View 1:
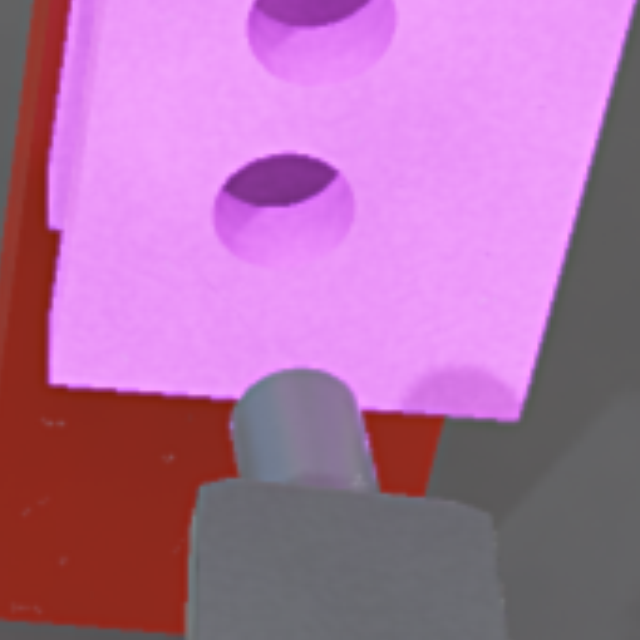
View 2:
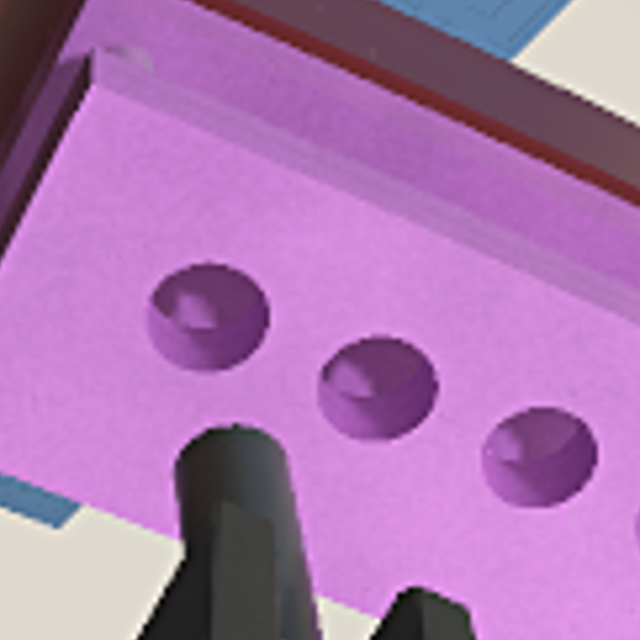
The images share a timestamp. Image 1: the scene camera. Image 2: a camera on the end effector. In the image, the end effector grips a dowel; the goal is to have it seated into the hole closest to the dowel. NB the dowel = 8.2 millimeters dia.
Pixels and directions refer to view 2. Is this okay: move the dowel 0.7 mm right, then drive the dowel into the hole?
No. That move goes the wrong way. Swing the dowel's rear end 2° left and 4° closer to the camera, pivoting on its tip. Shift the dowel 0.7 mm left. Then slide it straight in.
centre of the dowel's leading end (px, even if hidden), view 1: (294, 414)
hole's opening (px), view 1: (283, 211)
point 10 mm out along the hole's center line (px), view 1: (293, 297)
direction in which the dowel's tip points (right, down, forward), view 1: [0.04, -0.61, 0.79]
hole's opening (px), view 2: (207, 318)
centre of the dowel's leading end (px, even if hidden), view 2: (230, 466)
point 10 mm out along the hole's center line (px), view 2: (212, 381)
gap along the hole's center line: 23.1 mm
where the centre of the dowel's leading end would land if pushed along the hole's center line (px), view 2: (216, 311)
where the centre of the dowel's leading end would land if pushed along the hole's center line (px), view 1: (272, 206)
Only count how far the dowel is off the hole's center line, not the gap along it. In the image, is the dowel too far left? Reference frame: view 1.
Yes
